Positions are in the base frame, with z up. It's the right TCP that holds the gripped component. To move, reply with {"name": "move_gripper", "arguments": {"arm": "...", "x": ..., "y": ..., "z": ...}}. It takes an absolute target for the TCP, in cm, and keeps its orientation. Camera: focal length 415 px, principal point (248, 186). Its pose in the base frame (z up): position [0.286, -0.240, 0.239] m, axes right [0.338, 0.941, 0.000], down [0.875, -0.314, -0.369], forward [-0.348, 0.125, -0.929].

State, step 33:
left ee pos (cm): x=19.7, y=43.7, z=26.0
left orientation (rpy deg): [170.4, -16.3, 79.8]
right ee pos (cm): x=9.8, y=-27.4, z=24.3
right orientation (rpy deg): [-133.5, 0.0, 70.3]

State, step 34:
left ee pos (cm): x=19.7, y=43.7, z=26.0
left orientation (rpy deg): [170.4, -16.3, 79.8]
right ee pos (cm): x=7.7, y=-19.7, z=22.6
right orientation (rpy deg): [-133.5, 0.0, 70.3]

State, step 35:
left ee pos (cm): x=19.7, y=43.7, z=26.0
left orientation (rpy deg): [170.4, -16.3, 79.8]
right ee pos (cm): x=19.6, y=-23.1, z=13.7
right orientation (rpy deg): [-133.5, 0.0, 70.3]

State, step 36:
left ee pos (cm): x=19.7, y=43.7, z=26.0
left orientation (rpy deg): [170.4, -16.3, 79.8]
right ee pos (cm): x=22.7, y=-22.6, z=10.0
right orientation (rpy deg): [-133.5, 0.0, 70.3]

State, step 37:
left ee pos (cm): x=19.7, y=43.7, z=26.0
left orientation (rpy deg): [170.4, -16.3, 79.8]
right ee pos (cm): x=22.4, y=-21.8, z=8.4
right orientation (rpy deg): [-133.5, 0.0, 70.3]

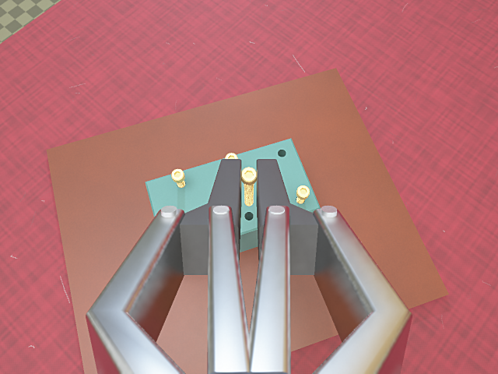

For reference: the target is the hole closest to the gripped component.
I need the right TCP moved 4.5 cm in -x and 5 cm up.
{"name": "move_gripper", "arguments": {"arm": "right", "x": 17.9, "y": -21.8, "z": 13.4}}

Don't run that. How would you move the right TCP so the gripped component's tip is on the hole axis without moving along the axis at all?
{"name": "move_gripper", "arguments": {"arm": "right", "x": 22.4, "y": -21.8, "z": 8.4}}
